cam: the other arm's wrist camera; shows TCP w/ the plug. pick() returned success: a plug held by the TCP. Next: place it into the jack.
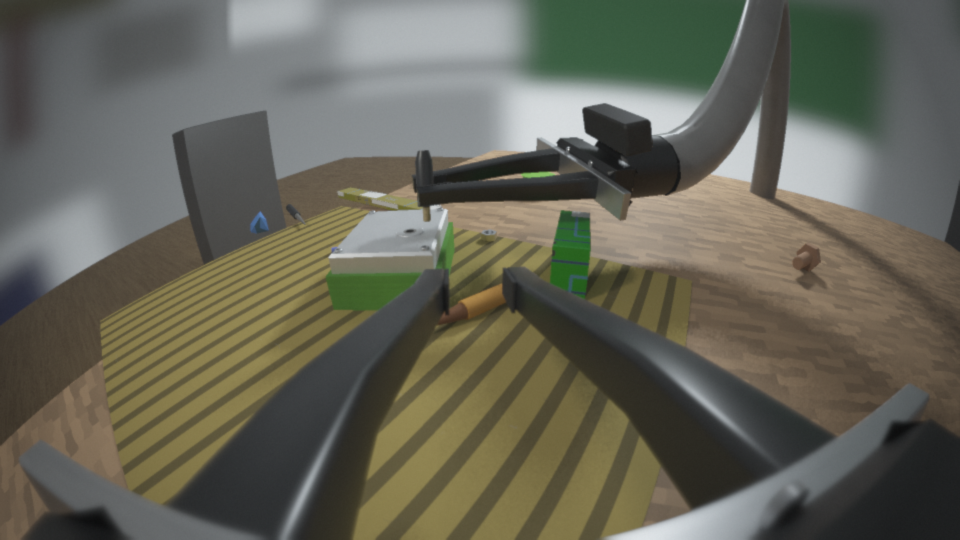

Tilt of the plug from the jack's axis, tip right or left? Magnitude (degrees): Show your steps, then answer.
Tip at (427, 221)
30 mm back along its center line: (424, 178)
If it were straight, that would be at (423, 179)
The difference has a component of 1.2 px right
At about 1.49 px/mm, that's 1.2 / 1.49 = 0.8 mm
Its rear end leans asin(0.8 / 30) = 2° that way, so its tip points left
Final answer: Left, 2°

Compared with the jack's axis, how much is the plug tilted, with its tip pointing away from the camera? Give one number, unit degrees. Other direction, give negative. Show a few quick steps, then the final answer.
If it were straight, the plug would be seen about 71° from end-on
It's seen about 82° from end-on
Its rear end leans 82 - 71 = 11° away from the camera, so its tip points towards the camera
Final answer: -11
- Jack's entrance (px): (409, 231)
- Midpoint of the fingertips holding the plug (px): (415, 190)
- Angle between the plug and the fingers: 85°
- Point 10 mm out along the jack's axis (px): (408, 217)

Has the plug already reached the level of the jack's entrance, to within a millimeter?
No
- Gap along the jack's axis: 4.8 mm
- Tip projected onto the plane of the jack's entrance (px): (427, 228)
